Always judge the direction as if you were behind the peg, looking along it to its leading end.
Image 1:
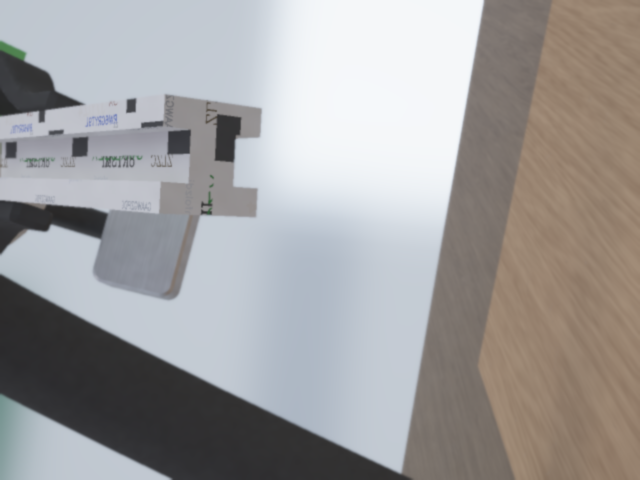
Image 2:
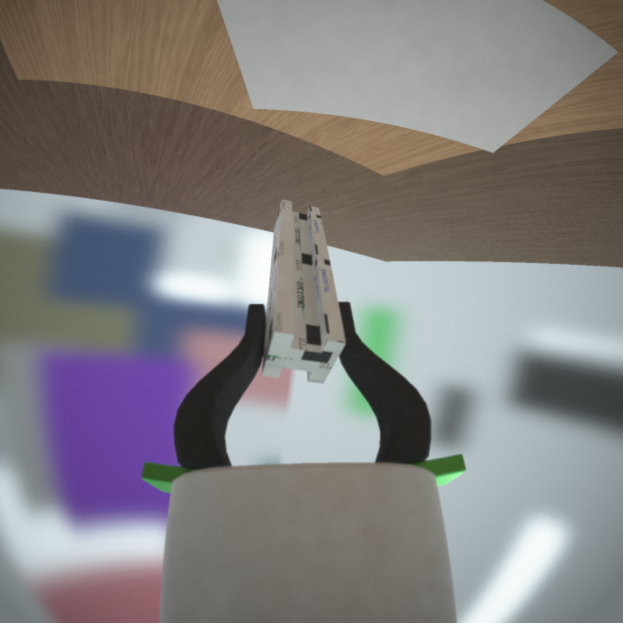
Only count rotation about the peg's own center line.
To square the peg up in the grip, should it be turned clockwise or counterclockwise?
Counterclockwise
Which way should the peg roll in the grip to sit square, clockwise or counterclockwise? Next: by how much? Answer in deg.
Counterclockwise, 16 deg
